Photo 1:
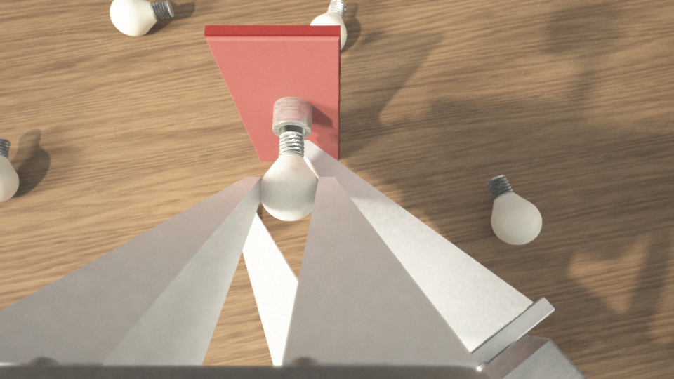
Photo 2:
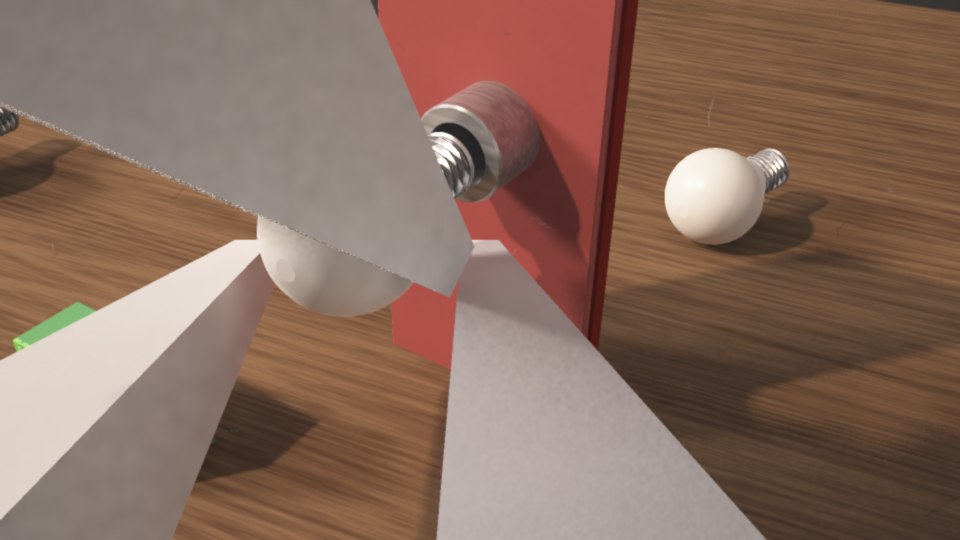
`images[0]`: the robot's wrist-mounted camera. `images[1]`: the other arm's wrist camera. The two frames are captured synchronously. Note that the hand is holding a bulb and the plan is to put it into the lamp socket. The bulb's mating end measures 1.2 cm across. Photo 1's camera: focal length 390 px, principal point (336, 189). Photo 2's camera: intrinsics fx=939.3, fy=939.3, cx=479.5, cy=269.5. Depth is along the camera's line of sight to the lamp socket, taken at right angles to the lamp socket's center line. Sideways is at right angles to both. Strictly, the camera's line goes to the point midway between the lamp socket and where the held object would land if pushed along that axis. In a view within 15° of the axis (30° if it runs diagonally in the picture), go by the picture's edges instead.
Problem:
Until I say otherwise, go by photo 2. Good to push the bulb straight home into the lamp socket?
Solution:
Yes. It's lined up and straight, so slide it straight in.
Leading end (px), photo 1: (292, 136)
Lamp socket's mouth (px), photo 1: (292, 131)
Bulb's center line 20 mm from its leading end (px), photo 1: (290, 175)
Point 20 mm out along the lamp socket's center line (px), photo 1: (290, 170)
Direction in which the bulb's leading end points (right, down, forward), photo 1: [0.00, -0.94, 0.34]
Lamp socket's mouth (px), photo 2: (456, 155)
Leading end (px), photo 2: (448, 162)
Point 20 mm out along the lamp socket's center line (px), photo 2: (385, 202)
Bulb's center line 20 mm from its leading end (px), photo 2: (375, 210)
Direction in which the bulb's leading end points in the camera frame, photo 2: [0.56, -0.47, 0.69]
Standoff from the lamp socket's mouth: 2.8 mm
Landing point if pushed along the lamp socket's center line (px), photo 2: (457, 156)
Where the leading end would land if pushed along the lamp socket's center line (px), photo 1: (292, 131)
